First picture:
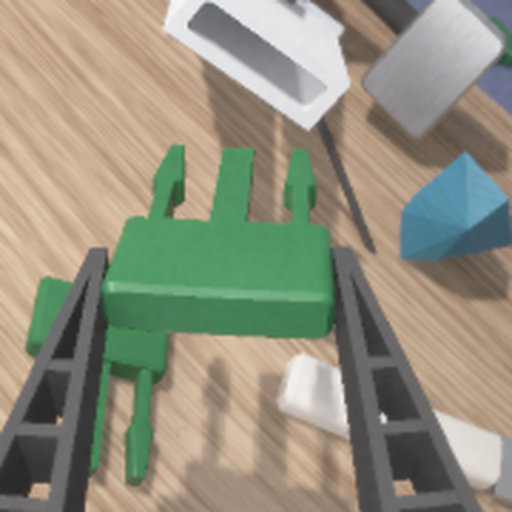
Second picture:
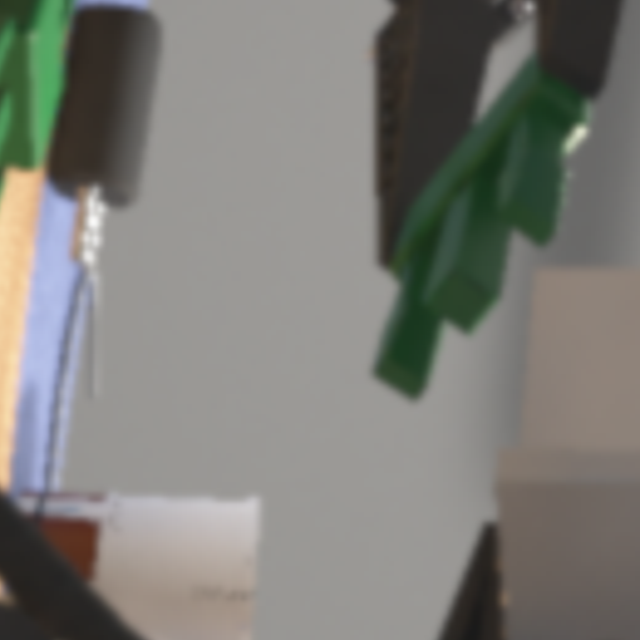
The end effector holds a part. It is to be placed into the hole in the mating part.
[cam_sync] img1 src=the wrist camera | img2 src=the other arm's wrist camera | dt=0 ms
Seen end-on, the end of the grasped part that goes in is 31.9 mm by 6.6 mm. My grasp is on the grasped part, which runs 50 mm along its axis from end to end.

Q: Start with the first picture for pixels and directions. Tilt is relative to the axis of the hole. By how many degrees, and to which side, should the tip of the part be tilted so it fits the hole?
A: 3° to the left
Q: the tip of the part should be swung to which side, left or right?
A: left
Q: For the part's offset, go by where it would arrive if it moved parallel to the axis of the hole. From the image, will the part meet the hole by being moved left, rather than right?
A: No
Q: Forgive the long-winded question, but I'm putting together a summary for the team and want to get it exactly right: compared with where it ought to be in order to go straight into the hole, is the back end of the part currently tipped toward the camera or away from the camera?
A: Toward
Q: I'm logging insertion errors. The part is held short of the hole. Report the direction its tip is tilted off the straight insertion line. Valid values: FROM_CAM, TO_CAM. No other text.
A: FROM_CAM
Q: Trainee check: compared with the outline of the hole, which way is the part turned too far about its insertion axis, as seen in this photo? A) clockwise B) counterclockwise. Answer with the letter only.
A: B
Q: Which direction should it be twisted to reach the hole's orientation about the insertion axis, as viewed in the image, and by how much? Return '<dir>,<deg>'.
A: clockwise,38
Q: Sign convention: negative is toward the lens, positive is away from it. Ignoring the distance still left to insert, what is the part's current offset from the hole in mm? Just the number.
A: 17.7
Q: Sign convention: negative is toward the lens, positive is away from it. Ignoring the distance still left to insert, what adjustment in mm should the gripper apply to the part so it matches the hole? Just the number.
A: -17.7
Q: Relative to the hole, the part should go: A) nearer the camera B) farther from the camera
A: A
